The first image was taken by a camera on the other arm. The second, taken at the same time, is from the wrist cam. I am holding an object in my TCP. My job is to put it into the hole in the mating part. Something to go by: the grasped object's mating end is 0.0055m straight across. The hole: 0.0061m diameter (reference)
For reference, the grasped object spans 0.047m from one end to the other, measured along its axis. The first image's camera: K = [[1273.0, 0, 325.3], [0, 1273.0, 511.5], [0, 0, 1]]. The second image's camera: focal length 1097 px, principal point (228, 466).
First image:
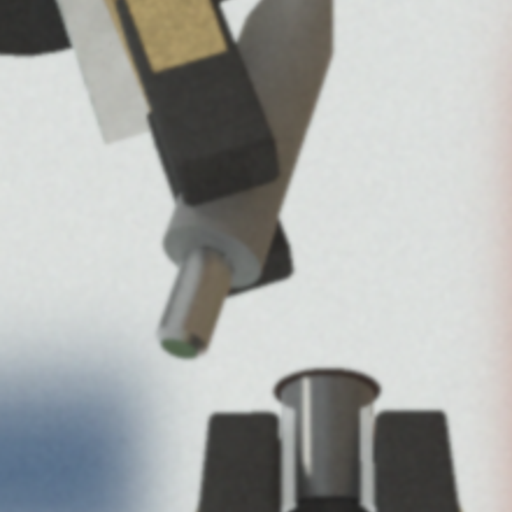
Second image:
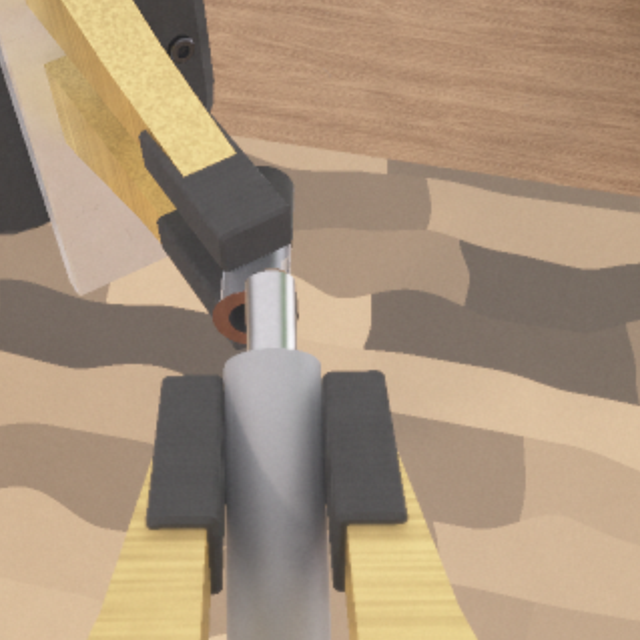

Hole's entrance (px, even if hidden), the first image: (327, 391)
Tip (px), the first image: (178, 349)
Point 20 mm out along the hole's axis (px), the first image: (324, 208)
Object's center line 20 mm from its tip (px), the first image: (236, 187)
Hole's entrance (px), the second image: (253, 318)
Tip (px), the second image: (270, 276)
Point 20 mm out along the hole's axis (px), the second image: (243, 450)
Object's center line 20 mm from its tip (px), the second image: (274, 446)
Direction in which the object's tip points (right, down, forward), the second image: [-0.01, -0.95, 0.31]
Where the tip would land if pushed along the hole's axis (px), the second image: (273, 234)
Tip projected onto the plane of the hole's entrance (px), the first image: (177, 408)
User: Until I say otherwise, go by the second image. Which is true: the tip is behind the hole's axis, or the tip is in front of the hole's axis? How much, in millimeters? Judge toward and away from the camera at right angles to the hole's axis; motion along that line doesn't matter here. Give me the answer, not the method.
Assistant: 14.9 mm in front
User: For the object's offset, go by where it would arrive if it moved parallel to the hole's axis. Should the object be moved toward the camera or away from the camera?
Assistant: away from the camera
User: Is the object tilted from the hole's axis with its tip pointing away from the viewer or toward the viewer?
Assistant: Toward
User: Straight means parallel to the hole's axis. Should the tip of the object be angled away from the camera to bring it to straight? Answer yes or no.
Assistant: yes
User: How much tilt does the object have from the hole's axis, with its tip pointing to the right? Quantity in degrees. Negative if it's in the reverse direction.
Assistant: -4.7
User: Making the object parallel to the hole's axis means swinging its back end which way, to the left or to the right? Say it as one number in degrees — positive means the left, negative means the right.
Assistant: 4.7
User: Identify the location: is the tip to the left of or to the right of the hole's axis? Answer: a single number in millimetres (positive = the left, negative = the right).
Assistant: -1.7
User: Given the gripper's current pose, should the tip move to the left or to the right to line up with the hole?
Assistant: Left
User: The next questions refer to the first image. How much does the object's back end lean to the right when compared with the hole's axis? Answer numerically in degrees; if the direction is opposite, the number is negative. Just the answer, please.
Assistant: 15.7
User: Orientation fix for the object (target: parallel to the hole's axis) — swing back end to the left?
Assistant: Yes
